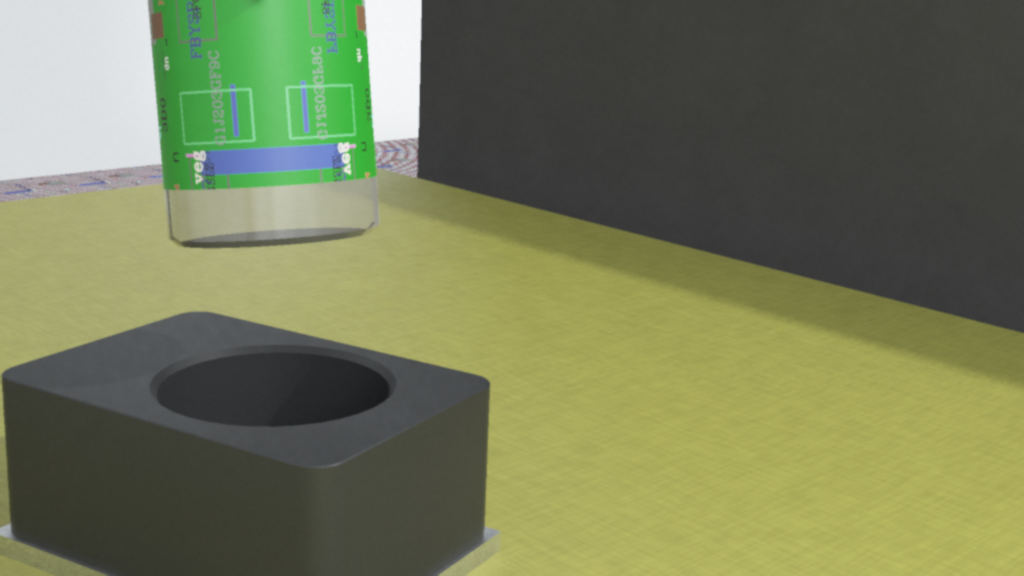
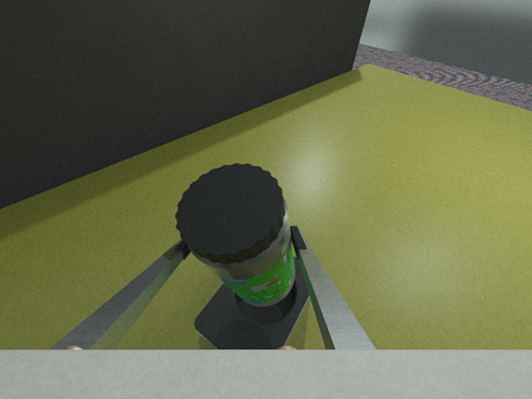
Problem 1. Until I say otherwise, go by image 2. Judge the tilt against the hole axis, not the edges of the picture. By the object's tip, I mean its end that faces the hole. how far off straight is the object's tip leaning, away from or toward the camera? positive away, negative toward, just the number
+4.8°

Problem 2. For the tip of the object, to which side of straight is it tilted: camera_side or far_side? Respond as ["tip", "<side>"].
["tip", "far_side"]

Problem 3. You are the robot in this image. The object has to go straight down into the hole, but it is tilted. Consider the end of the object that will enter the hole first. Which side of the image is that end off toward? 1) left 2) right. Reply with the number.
2

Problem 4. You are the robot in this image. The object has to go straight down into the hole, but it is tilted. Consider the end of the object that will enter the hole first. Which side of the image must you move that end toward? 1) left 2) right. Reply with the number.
1
